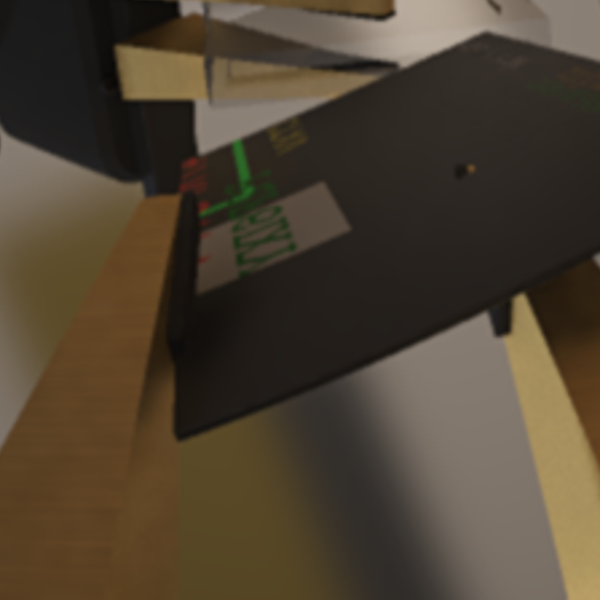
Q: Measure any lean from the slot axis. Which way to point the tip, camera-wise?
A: Toward the camera.

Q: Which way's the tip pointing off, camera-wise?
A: Away from the camera.

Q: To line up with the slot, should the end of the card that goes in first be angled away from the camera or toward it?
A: toward

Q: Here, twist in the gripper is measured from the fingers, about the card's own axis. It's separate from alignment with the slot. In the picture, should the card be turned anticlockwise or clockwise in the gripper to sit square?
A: clockwise

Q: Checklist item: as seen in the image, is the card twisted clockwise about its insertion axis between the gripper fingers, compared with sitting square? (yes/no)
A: No

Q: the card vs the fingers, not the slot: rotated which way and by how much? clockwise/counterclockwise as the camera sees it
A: counterclockwise, 17°

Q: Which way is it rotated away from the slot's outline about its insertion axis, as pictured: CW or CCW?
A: CCW

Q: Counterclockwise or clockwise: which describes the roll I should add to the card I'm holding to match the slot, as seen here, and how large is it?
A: Clockwise, 16°.

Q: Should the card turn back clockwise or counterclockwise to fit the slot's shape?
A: clockwise

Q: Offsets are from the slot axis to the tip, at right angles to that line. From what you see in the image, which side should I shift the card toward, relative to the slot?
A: The right

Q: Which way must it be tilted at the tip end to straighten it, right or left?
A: right

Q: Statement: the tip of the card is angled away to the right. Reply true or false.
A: false

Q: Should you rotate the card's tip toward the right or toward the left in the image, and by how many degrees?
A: Toward the right, 7°
